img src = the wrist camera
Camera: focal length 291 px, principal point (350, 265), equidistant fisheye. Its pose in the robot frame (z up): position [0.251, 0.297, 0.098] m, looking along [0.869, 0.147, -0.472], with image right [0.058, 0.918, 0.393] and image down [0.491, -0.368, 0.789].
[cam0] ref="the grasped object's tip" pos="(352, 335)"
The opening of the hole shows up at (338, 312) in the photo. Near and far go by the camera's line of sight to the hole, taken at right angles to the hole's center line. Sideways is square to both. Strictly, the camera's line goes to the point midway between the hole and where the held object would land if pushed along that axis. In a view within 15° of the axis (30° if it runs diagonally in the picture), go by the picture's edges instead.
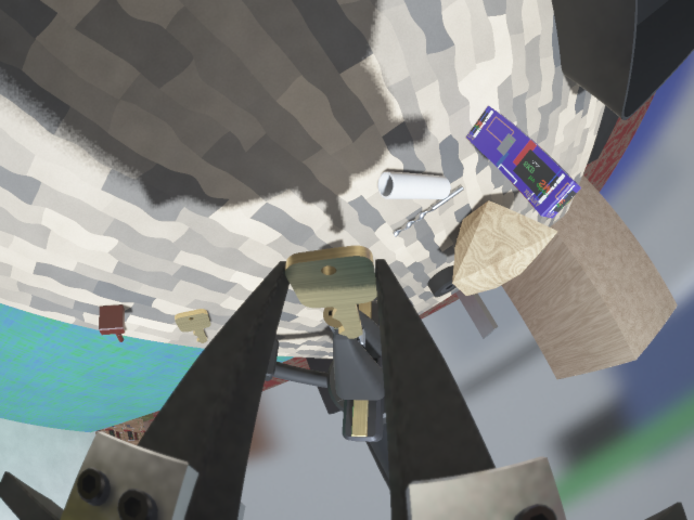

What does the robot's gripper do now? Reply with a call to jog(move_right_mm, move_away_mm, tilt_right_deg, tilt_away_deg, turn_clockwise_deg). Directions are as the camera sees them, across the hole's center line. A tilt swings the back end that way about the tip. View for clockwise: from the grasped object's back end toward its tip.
jog(-1.2, 18.4, -2, 0, 6)
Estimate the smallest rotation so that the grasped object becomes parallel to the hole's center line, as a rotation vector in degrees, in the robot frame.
[0, 0, 2]
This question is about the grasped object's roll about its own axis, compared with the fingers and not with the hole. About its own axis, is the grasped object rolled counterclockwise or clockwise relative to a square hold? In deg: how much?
3 deg counterclockwise
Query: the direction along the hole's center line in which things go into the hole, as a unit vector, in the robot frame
[0.99, 0.06, 0.15]
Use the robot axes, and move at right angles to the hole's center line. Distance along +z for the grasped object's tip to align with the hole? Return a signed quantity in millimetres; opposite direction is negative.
-18.2
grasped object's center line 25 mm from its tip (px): (342, 305)
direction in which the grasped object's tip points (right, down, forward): [0.14, 0.60, 0.79]
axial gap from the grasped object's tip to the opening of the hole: 11.3 mm
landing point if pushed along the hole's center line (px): (356, 345)
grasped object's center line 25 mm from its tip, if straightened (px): (339, 307)
